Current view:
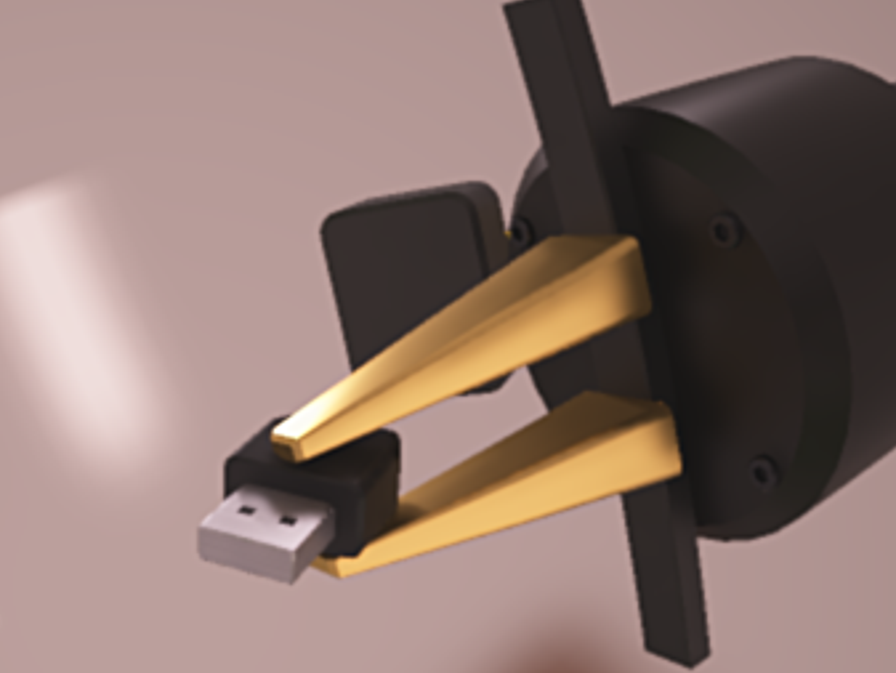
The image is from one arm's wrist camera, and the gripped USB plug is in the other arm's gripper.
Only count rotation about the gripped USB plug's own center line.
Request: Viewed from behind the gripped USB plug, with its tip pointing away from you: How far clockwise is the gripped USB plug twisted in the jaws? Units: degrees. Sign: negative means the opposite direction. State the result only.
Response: -20
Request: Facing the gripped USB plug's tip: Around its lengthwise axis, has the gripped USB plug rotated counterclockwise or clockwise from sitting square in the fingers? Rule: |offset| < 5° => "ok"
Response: Clockwise
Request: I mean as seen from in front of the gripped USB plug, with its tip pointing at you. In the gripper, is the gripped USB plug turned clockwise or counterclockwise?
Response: Clockwise
